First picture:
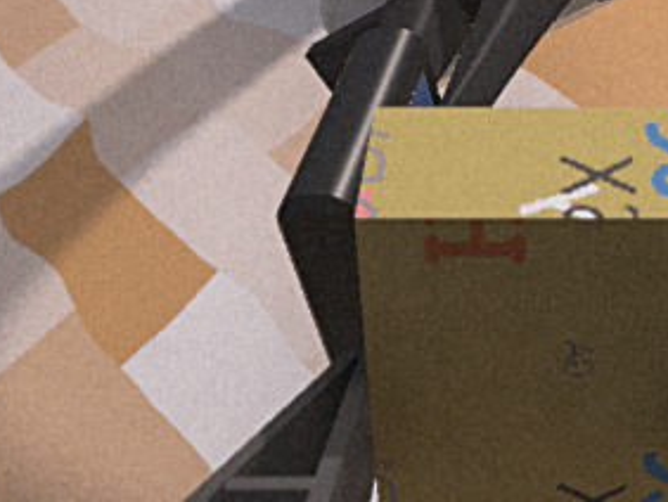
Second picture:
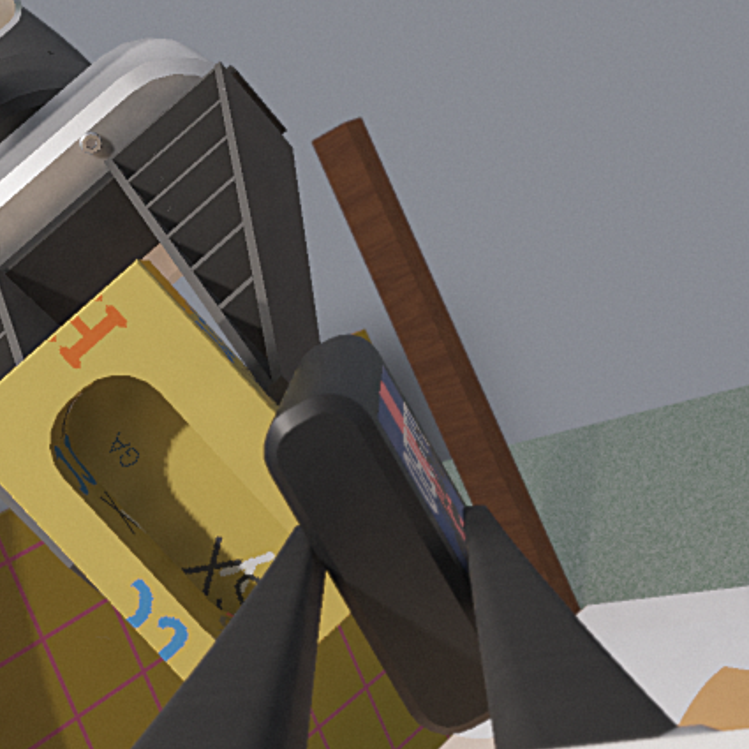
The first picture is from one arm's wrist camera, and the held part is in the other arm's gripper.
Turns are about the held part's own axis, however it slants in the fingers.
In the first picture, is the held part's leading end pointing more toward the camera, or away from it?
Toward

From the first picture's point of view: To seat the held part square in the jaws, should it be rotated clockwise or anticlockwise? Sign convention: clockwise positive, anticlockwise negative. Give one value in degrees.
-23.0

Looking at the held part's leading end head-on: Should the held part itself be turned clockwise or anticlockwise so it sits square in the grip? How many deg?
23.0 degrees anticlockwise

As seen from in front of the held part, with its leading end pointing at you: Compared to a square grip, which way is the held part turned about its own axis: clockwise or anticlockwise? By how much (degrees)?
23.0 degrees clockwise
